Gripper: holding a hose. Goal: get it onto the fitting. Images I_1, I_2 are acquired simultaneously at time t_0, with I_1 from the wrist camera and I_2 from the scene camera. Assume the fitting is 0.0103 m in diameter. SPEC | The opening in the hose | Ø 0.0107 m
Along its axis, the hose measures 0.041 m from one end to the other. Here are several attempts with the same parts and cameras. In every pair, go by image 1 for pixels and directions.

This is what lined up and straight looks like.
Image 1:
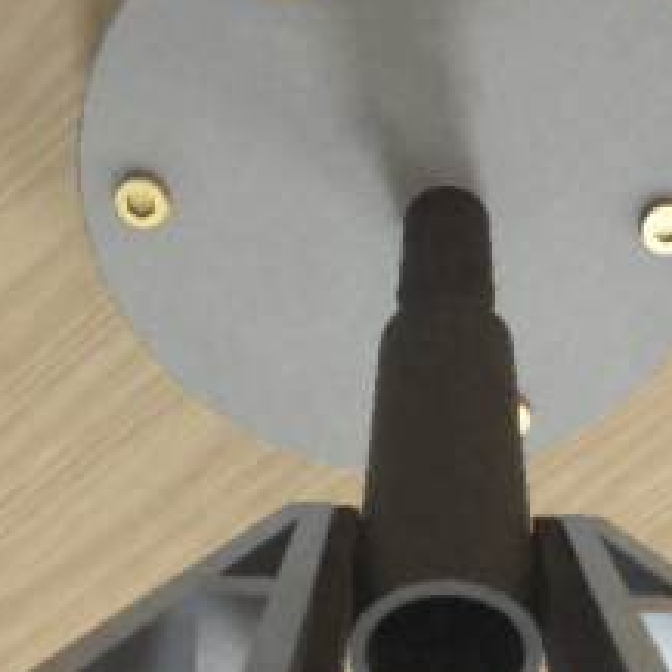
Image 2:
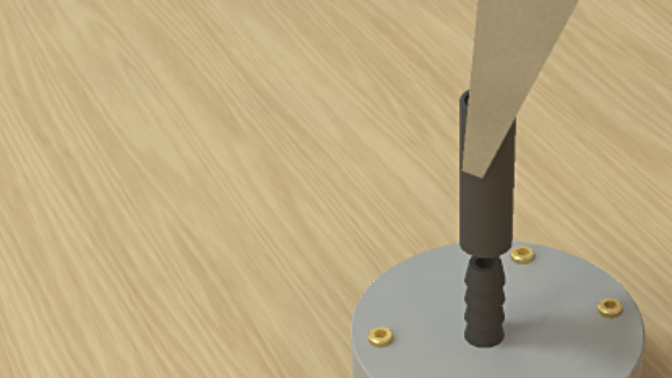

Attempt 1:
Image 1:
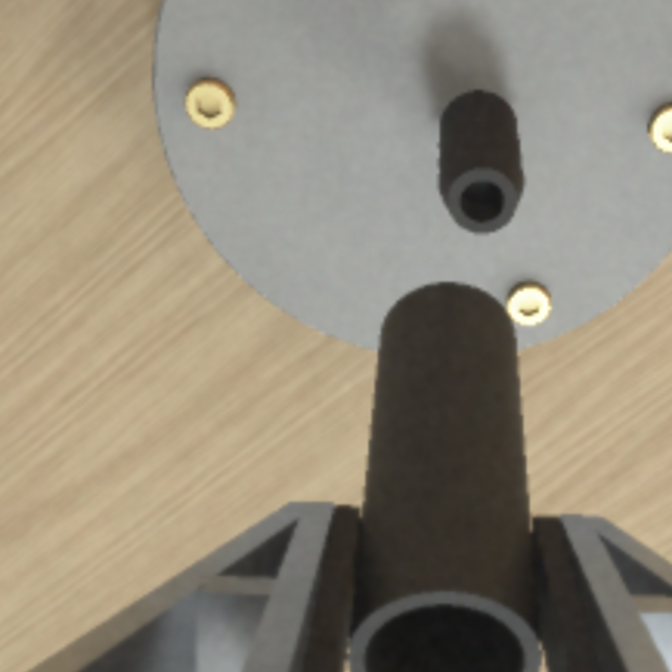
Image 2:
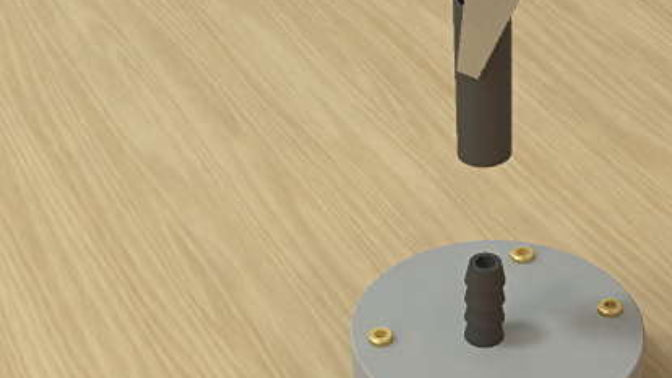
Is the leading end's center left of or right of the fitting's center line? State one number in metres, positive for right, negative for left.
-0.0039
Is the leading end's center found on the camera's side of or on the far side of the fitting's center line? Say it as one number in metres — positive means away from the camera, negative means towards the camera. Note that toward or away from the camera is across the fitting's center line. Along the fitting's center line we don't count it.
0.0013
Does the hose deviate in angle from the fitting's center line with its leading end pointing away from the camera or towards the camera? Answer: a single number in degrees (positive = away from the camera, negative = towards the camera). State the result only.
-2
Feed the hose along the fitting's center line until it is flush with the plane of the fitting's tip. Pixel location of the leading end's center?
(448, 212)
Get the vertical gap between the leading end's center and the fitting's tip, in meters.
0.0292 m
